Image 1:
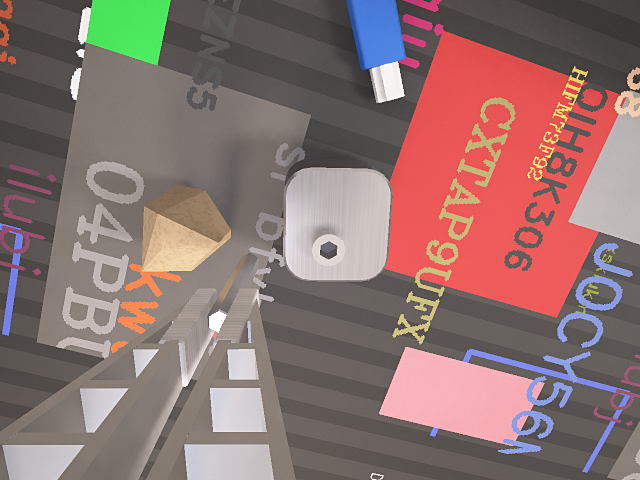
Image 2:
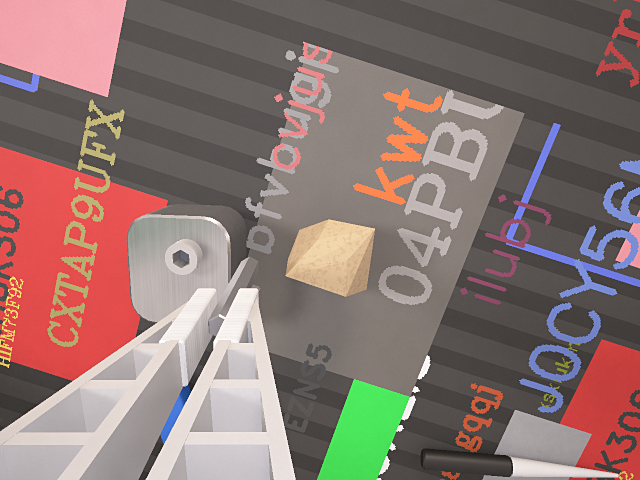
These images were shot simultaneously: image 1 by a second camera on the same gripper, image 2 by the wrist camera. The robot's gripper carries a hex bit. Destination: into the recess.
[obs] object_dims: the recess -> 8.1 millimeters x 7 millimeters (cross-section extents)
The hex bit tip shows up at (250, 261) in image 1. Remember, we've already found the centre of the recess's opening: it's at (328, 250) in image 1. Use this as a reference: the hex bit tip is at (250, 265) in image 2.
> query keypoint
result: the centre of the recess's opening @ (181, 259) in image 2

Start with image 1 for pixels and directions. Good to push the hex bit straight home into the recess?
Not yet. Tilt the hex bit's rear end 3 degrees right, pivoting on its tip. Move the hex bit 31.2 mm right and 1.8 mm toward the camera. Then slide it straight in.
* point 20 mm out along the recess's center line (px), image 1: (332, 266)
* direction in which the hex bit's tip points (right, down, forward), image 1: [0.01, -0.26, 0.97]
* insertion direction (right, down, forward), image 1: [-0.05, -0.29, 0.96]
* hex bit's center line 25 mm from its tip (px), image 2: (239, 287)
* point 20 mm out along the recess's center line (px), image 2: (162, 272)
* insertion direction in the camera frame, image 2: [0.06, -0.22, 0.97]
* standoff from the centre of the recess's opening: 10.6 mm
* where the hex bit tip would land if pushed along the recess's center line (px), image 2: (255, 258)
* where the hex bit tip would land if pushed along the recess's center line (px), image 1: (252, 253)

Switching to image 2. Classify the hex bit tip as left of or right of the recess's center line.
right

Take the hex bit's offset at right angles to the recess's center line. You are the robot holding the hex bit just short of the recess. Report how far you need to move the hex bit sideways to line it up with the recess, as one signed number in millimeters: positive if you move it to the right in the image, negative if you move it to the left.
-31.3 mm
